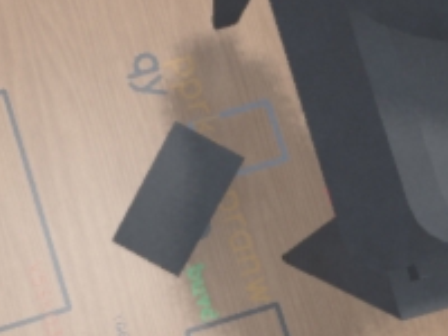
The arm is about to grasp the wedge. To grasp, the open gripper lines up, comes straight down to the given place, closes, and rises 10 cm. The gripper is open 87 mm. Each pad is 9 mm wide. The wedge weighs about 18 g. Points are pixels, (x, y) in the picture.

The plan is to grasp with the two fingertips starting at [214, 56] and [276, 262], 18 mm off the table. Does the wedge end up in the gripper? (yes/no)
no
